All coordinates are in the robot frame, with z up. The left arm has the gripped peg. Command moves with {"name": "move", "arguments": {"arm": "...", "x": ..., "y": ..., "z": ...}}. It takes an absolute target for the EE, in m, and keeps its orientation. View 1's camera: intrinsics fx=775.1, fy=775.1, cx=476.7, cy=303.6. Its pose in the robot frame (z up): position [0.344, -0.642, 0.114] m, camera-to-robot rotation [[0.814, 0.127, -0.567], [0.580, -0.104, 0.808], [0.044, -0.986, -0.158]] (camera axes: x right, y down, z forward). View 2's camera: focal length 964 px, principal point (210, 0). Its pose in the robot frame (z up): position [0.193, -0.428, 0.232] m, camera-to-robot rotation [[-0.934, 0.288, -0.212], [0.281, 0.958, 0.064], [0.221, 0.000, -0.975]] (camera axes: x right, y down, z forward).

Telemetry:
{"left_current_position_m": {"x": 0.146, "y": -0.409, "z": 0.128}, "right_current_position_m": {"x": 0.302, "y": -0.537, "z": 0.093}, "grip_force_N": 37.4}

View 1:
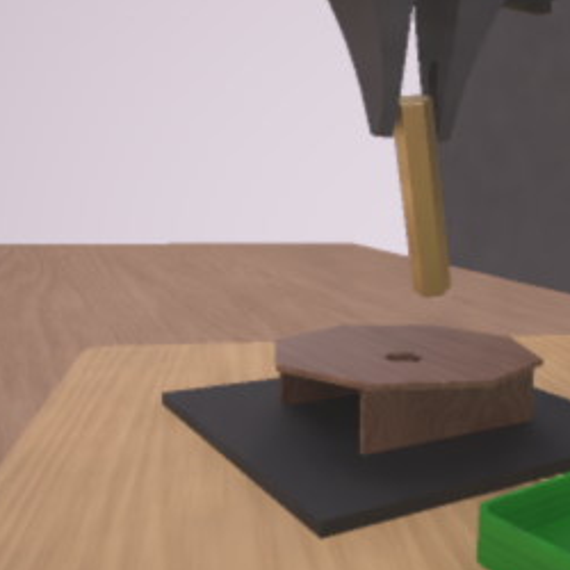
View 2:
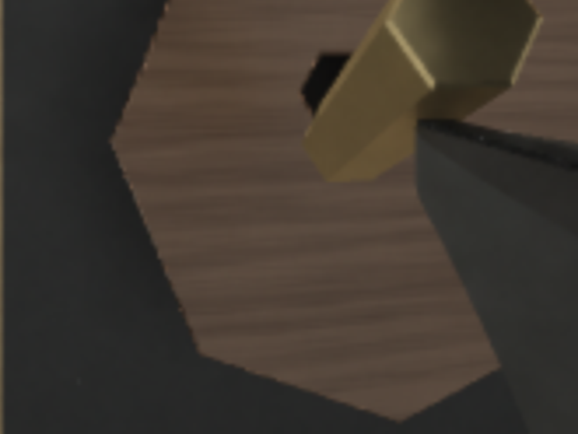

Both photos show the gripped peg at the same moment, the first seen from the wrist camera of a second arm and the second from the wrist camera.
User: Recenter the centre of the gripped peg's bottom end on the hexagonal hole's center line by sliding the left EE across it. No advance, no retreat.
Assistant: {"name": "move", "arguments": {"arm": "left", "x": 0.134, "y": -0.412, "z": 0.128}}
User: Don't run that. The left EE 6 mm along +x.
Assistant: {"name": "move", "arguments": {"arm": "left", "x": 0.152, "y": -0.409, "z": 0.128}}
